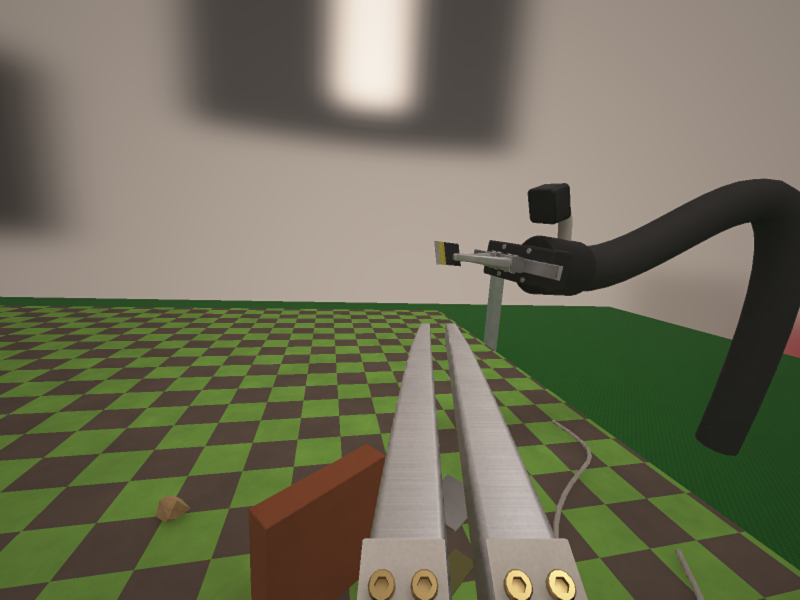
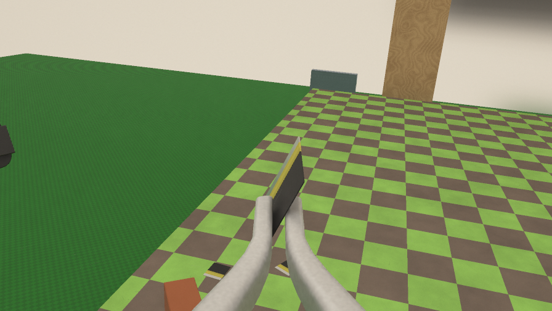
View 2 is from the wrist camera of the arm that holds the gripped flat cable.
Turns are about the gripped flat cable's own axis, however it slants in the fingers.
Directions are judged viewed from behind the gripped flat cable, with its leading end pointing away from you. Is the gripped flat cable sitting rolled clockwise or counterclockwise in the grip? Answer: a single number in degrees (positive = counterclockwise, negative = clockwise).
-26
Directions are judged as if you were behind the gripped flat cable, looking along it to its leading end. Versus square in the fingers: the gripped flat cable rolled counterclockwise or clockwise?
Clockwise
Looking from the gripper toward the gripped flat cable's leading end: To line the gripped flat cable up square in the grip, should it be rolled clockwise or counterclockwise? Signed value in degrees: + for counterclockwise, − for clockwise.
26
